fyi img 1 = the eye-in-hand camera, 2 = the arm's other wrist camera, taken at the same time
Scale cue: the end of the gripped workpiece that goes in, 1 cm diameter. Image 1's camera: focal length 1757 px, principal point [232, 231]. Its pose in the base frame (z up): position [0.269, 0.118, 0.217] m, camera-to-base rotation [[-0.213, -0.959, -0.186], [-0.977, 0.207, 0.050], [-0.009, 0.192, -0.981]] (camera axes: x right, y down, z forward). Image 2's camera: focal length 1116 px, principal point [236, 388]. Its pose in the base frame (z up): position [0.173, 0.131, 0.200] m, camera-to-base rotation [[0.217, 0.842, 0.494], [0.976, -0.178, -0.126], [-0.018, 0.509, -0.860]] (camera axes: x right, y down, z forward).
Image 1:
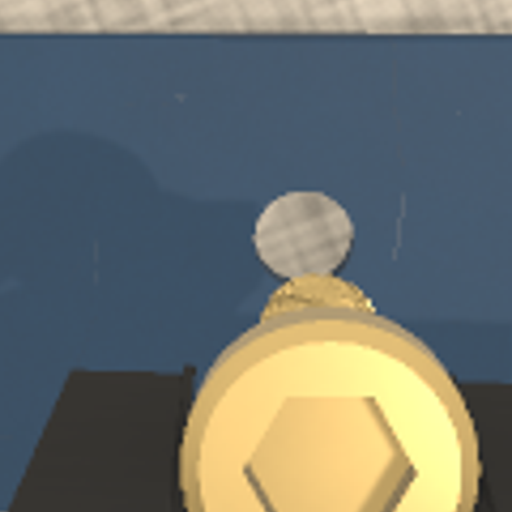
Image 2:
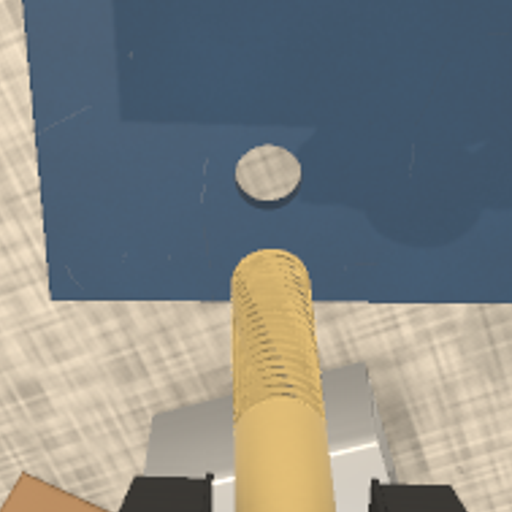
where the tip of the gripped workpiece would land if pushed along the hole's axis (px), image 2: [268, 177]
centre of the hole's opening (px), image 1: [304, 240]
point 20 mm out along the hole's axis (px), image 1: [310, 282]
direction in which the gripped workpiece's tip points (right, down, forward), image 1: [0.04, -0.07, 1.00]
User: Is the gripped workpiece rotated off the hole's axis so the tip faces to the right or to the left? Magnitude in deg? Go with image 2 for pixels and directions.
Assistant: 1° left
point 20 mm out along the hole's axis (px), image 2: [269, 228]
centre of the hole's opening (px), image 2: [268, 178]
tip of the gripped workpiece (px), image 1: [317, 330]
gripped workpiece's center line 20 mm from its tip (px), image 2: [276, 377]
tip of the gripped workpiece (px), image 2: [270, 281]
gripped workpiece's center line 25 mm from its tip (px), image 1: [321, 375]
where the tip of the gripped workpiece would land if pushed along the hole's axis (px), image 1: [304, 241]
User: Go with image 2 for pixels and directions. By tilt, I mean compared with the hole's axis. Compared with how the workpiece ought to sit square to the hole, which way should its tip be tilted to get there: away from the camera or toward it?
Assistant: Away from the camera
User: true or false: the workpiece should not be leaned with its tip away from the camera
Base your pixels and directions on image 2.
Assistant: false
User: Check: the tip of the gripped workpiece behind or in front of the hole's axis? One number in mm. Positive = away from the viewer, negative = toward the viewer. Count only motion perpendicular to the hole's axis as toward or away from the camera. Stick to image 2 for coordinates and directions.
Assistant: -0.2
